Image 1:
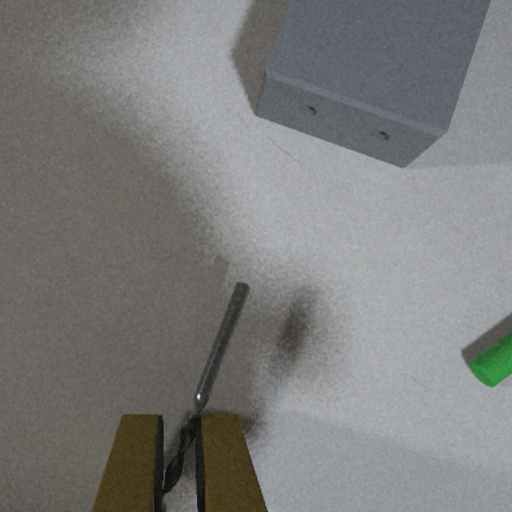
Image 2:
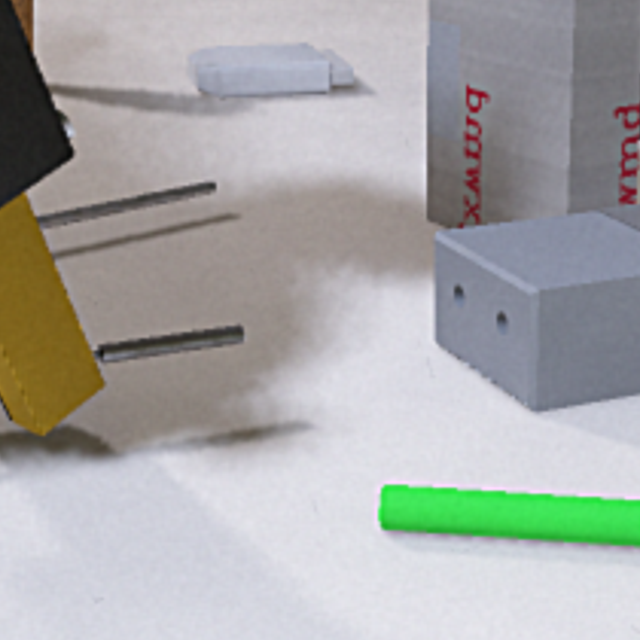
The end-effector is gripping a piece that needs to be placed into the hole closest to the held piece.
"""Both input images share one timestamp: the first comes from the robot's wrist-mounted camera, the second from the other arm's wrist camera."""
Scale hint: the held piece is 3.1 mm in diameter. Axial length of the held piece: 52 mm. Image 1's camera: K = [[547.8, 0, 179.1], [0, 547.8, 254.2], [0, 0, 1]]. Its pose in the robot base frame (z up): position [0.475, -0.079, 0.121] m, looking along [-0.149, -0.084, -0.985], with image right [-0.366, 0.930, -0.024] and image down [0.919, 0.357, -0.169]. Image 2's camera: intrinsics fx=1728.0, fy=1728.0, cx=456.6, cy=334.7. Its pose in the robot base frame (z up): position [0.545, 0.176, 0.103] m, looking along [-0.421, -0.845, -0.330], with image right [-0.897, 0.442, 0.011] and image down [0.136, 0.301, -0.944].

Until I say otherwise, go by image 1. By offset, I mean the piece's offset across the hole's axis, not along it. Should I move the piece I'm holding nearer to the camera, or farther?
I should move it nearer.
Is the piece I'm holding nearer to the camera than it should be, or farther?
It's farther than it should be.
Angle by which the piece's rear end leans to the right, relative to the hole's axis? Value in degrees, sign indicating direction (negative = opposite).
0
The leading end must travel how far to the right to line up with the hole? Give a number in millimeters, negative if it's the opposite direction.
-0.4
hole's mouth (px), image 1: [307, 110]
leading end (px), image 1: [244, 283]
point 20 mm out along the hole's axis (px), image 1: [275, 196]
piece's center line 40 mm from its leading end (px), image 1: [171, 478]
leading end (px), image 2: [242, 334]
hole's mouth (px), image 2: [459, 296]
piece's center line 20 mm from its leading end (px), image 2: [120, 351]
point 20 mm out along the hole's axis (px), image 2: [350, 311]
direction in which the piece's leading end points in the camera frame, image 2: [0.90, -0.14, 0.42]
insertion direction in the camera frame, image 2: [0.90, -0.14, 0.42]
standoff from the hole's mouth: 39.1 mm
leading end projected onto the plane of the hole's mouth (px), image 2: [460, 302]
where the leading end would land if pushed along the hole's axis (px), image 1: [308, 112]
